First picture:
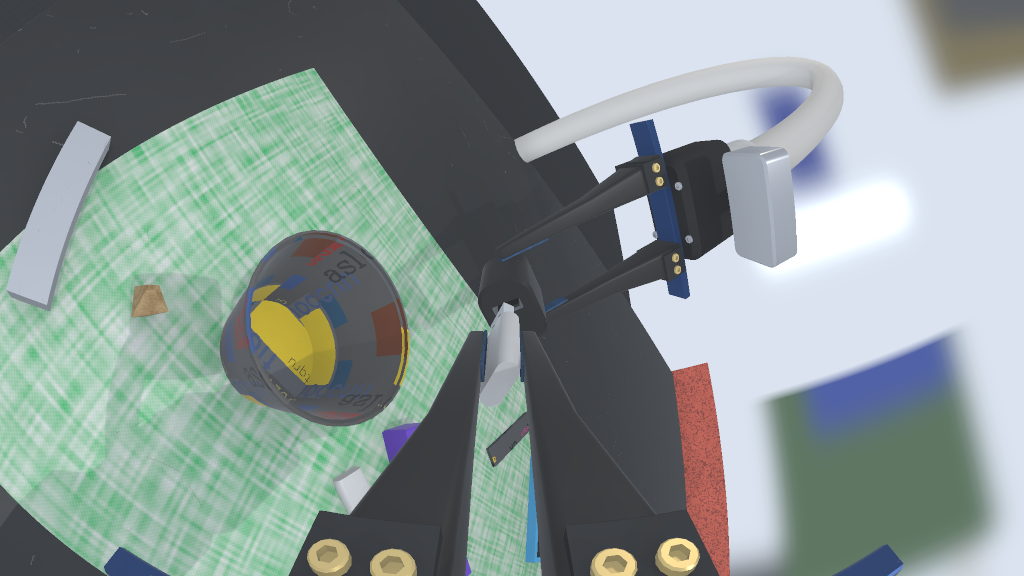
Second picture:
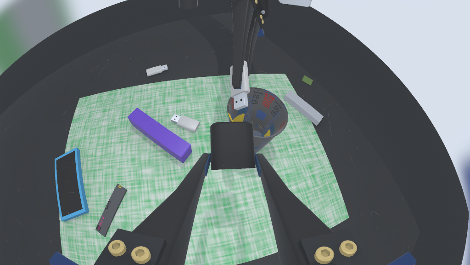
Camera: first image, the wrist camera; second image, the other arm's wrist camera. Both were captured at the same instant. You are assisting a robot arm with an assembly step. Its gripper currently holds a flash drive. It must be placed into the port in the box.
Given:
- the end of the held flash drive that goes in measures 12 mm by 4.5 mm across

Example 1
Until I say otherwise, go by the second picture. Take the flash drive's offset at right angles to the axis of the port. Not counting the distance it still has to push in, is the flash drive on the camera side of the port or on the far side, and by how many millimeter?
On the far side, 1 mm.
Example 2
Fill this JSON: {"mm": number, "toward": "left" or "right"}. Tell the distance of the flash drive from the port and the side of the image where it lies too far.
{"mm": 4, "toward": "right"}
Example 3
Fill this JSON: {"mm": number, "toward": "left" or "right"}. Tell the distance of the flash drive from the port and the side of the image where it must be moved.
{"mm": 4, "toward": "left"}
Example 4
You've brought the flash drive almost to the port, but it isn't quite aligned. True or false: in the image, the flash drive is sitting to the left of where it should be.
False
